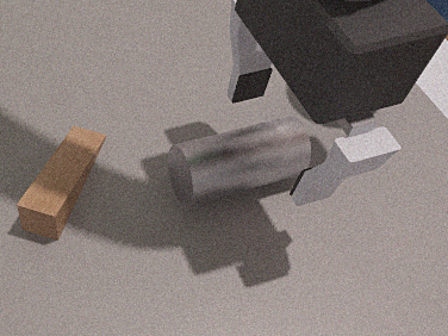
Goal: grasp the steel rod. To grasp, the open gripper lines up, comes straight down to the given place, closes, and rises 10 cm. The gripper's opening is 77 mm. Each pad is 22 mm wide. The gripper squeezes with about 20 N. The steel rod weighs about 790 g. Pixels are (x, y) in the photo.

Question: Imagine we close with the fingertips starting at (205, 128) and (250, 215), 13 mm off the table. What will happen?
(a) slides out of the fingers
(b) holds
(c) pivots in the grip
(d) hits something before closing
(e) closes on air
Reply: b
